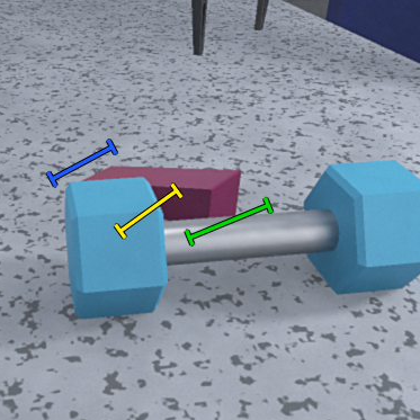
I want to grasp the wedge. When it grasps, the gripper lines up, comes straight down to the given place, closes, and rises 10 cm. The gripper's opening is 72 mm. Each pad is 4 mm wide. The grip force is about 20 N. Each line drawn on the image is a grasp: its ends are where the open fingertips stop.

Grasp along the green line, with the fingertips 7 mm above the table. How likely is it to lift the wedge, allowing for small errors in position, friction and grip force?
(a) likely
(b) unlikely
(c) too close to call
b
